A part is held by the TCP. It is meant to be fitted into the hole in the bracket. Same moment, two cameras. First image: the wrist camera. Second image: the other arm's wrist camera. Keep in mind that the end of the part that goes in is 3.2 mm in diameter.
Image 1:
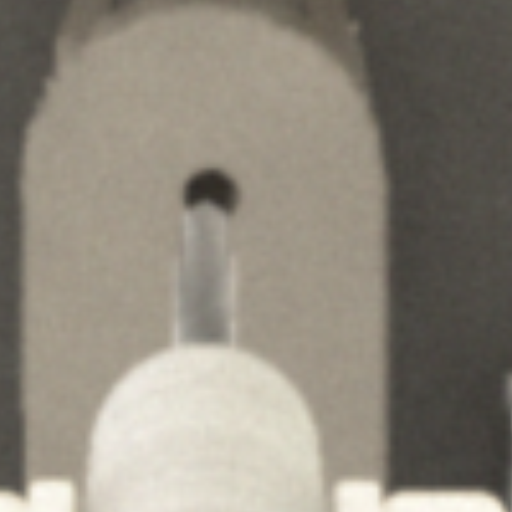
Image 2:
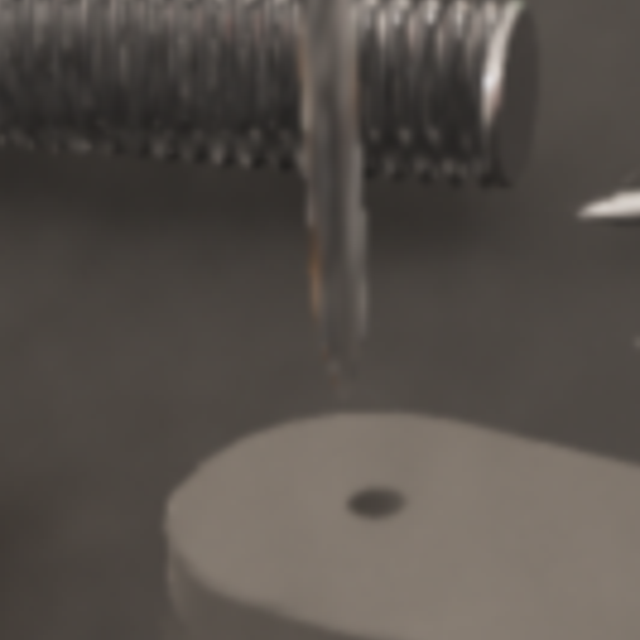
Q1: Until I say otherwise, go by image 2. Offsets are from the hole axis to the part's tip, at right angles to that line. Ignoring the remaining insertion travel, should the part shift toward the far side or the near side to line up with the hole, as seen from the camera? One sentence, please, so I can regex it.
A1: It should shift toward the near side.
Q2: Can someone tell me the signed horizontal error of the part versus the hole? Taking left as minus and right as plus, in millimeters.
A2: -2 mm
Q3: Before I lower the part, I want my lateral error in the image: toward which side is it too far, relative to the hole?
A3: The left.
